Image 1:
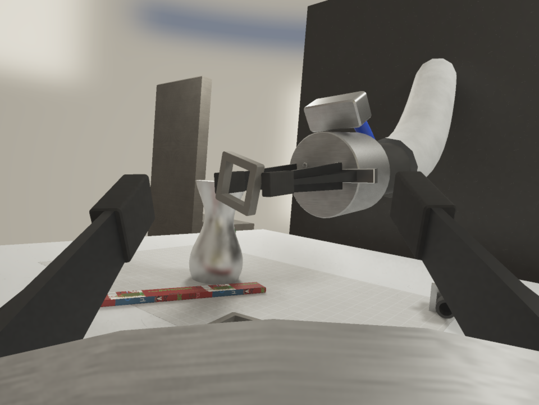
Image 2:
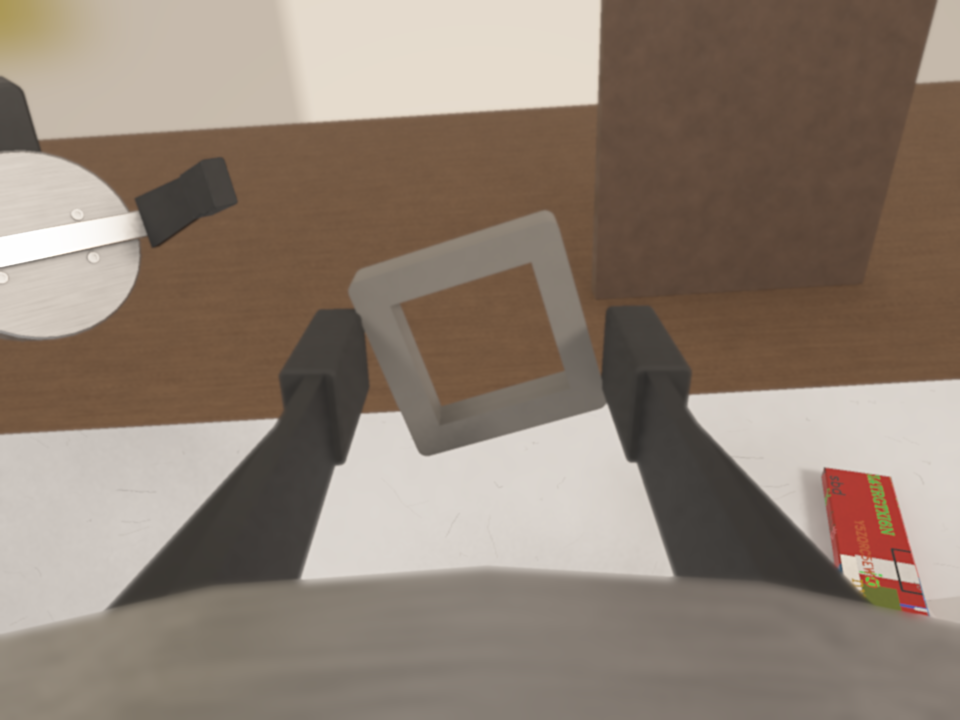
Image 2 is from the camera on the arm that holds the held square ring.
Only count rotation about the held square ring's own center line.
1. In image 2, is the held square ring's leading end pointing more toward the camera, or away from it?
Away

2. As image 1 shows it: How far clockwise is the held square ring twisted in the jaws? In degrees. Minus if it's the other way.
17.5
